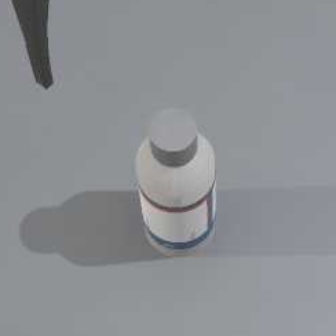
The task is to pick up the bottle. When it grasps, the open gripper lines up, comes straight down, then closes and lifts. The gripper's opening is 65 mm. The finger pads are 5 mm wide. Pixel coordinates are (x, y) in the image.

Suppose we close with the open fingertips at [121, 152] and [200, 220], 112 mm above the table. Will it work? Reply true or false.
false
